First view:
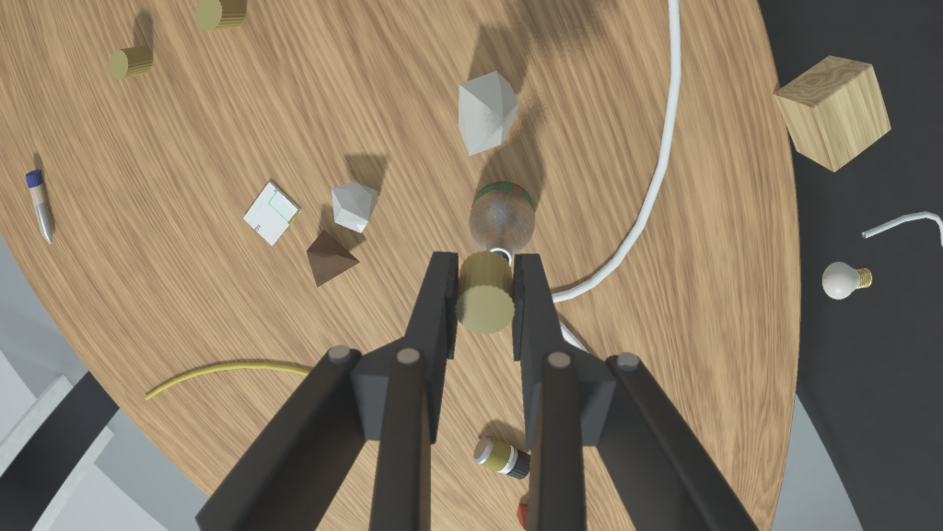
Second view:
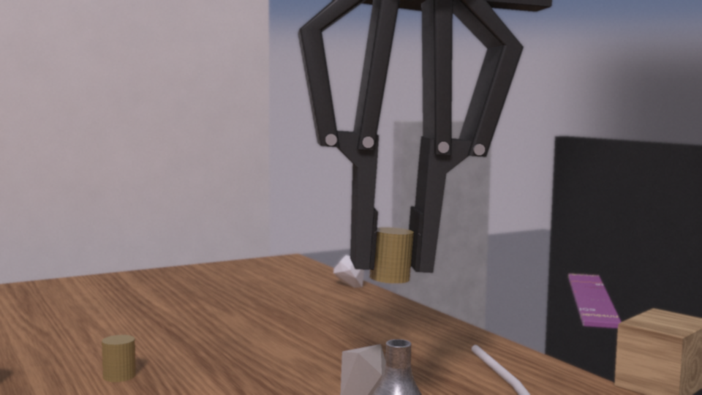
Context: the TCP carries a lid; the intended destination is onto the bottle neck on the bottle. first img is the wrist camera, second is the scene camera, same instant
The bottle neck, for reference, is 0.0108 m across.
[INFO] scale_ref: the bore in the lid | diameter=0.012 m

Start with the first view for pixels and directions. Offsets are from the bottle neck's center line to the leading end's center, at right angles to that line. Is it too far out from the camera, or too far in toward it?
Too far in toward the camera, 8.5 mm.
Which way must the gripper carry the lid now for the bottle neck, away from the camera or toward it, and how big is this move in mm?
Away from the camera, 8.5 mm.
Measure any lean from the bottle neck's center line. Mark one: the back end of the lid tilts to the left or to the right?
right
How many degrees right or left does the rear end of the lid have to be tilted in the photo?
3° left.
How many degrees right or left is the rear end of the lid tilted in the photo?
3° right.
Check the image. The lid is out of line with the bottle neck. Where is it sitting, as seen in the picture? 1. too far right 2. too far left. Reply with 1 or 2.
2
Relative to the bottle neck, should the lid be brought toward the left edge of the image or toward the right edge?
It should be brought toward the right edge.
